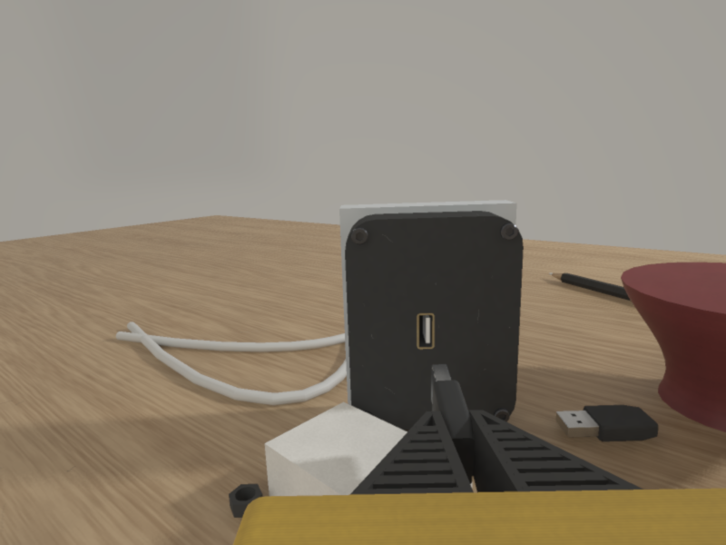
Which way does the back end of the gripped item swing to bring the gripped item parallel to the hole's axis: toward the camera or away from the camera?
toward

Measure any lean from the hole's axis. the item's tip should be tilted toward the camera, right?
no

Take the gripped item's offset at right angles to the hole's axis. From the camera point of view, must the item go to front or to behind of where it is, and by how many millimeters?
To front, 4 mm

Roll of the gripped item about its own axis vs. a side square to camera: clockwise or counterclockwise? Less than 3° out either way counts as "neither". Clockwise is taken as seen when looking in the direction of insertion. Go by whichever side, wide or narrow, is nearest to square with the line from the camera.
clockwise

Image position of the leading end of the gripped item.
x=438, y=381

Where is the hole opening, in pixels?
x=425, y=331

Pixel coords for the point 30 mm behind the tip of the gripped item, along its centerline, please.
x=457, y=450

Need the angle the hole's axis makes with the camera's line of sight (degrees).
22°

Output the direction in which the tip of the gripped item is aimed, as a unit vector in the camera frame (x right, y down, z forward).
[0.00, -0.34, 0.94]

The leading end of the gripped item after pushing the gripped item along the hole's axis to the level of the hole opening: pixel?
x=426, y=342
